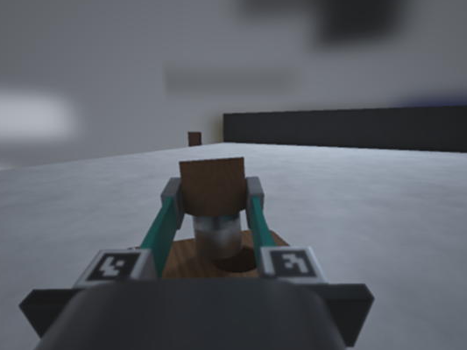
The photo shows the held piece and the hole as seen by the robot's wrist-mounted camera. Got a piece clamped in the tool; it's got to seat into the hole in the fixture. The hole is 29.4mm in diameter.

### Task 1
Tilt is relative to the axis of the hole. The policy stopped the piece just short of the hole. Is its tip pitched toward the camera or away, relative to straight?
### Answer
Its tip is pitched toward the camera.
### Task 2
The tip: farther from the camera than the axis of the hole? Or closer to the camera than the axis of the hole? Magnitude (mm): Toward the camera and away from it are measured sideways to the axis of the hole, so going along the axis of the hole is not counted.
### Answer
0.7 mm farther
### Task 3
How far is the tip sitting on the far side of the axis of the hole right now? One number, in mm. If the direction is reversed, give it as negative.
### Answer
+0.7
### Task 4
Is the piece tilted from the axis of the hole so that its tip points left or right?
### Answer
right
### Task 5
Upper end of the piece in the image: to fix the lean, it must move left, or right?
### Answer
right
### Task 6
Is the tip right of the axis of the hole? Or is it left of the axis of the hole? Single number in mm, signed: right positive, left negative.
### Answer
-10.4
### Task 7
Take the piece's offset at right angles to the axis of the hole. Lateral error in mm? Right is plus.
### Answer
-10.4 mm
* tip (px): (219, 249)
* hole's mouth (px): (236, 257)
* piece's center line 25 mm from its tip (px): (215, 209)
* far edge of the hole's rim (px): (235, 245)
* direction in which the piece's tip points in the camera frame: [0.07, 0.97, 0.21]
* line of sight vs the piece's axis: 67°
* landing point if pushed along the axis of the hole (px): (219, 256)
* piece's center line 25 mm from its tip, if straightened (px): (218, 211)
